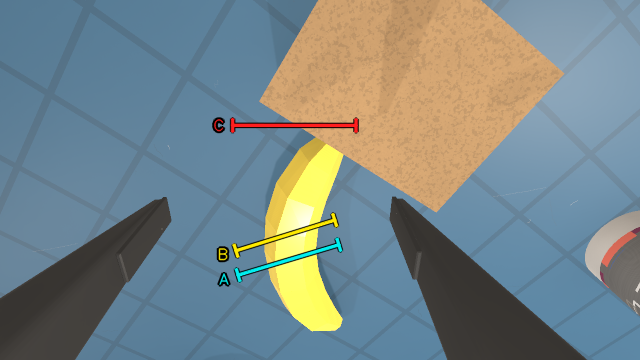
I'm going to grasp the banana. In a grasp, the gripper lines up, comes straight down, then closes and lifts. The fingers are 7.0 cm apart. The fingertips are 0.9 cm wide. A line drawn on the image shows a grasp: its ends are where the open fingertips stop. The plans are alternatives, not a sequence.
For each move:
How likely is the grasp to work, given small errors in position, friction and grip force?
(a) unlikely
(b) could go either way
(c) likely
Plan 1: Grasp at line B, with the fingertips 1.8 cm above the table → a
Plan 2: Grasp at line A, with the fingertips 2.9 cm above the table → a
